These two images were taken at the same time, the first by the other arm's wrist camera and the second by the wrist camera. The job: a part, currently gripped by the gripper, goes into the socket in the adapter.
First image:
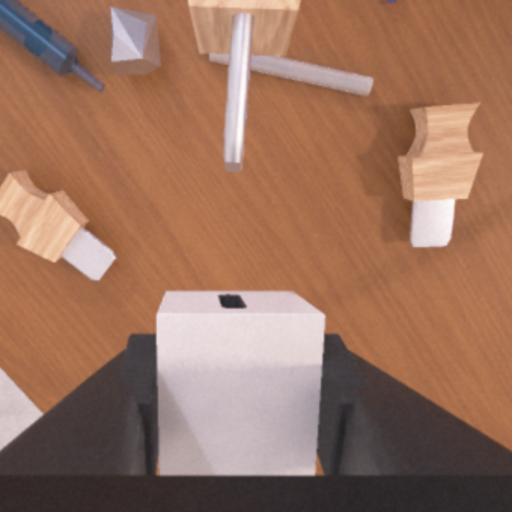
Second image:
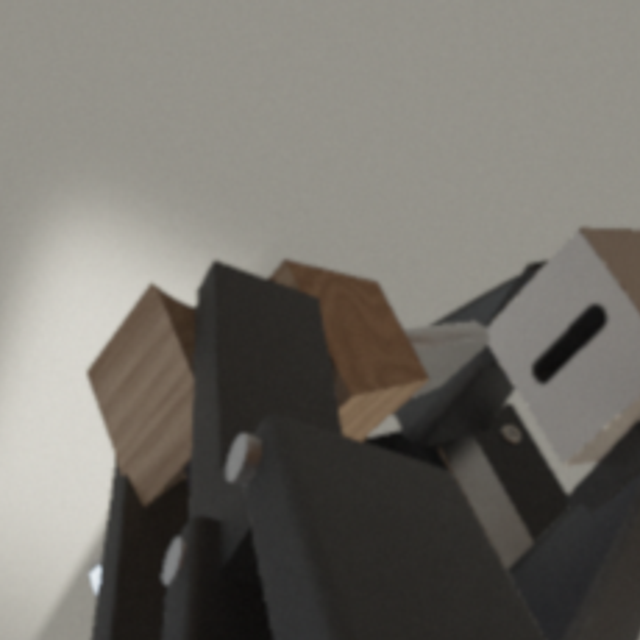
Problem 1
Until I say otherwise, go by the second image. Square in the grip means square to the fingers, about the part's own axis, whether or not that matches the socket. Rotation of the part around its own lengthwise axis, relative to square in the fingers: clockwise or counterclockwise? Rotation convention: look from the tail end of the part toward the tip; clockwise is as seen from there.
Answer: clockwise

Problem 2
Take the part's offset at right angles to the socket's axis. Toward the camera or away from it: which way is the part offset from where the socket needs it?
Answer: Away

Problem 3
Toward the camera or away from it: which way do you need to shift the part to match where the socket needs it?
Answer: Toward

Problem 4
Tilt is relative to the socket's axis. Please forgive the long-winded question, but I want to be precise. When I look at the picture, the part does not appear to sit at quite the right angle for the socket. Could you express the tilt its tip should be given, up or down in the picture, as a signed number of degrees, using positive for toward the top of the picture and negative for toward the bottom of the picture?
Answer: -2.5°

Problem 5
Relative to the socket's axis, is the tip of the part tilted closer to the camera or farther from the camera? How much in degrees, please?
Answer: farther, 2.4°

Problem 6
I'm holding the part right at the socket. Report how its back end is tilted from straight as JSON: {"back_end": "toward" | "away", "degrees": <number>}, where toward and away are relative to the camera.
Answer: {"back_end": "toward", "degrees": 2.4}

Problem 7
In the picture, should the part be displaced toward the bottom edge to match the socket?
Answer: No

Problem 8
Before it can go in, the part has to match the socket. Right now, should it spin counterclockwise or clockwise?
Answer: counterclockwise

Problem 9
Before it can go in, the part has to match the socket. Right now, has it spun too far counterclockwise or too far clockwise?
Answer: clockwise

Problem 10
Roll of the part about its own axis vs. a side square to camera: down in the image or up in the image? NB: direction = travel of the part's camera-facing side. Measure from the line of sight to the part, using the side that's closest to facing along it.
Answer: up

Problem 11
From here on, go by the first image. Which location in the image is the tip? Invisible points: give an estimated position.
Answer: [233, 167]

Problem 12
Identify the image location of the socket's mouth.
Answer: [231, 300]

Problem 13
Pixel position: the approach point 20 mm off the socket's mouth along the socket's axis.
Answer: [233, 202]

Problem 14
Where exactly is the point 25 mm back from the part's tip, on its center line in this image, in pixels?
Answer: [243, 24]

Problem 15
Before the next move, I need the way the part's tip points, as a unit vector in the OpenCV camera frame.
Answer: [-0.06, 0.97, 0.25]

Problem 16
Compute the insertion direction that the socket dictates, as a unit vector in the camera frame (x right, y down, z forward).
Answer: [0.00, 0.97, 0.26]

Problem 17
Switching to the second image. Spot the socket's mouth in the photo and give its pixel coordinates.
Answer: [568, 344]

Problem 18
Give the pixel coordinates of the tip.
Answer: [459, 357]

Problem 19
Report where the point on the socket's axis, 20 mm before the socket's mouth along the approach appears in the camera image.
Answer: [493, 349]

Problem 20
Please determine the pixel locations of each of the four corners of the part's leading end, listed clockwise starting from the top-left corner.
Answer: [427, 374], [483, 323], [492, 339], [435, 390]

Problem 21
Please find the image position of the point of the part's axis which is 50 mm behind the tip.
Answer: [227, 387]

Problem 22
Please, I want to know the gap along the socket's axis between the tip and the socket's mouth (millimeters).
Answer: 26.6 mm

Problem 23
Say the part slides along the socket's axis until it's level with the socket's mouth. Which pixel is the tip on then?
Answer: [559, 351]

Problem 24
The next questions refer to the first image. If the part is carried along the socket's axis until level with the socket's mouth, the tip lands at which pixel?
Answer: [230, 302]
